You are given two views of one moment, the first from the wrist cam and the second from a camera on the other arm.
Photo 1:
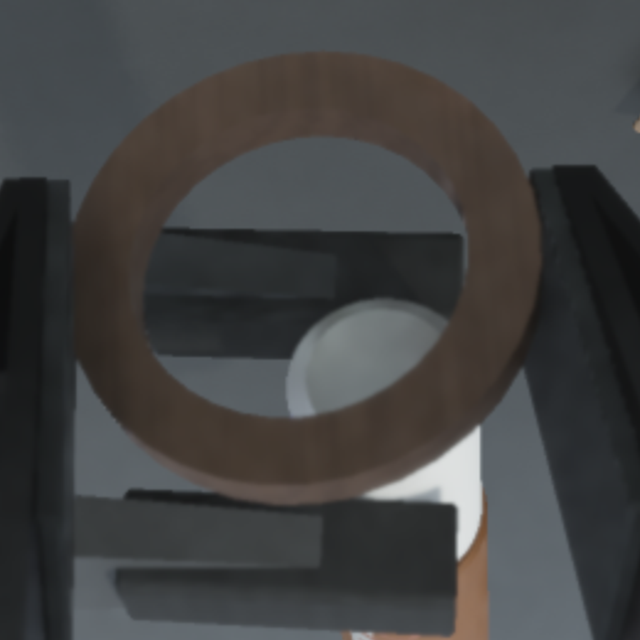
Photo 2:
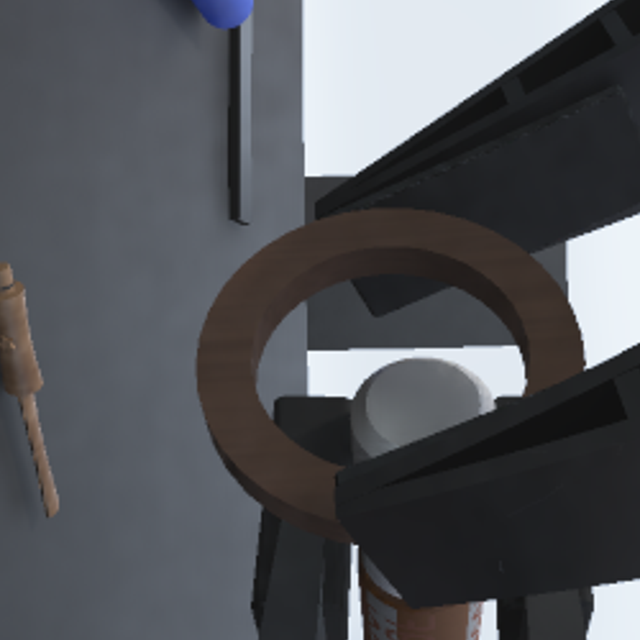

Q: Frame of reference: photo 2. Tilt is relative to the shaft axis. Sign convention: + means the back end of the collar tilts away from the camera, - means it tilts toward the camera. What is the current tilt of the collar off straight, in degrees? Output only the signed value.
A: -4.7
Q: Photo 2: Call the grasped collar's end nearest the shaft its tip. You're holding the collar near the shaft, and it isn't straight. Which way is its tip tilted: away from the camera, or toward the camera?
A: away
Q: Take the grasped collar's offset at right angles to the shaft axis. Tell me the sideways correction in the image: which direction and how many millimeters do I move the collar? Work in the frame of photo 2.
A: Right, 3.7 mm
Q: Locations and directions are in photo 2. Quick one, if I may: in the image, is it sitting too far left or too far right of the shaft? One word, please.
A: left
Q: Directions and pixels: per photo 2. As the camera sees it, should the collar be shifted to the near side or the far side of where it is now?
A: the far side
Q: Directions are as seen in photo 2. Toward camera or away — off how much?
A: 6.1 mm toward the camera.
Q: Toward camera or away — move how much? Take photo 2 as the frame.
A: 6.1 mm away from the camera.
